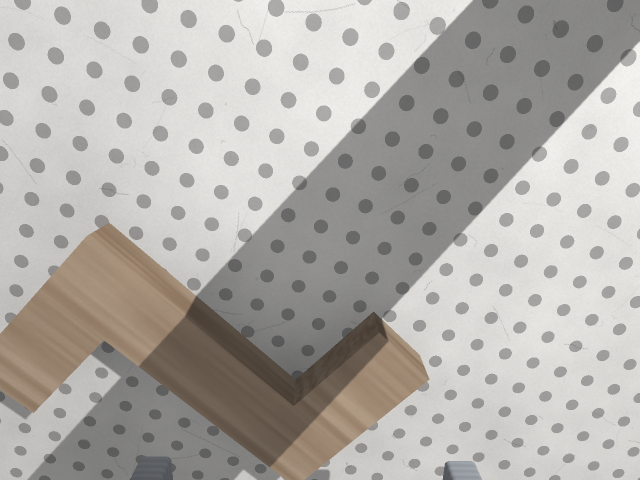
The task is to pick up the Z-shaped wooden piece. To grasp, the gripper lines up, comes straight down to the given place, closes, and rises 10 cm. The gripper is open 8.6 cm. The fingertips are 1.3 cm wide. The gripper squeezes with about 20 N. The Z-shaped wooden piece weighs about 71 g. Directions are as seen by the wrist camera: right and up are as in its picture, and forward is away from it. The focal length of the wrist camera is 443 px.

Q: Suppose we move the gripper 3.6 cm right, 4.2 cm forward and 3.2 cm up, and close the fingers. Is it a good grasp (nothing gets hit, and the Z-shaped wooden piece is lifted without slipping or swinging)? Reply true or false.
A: false
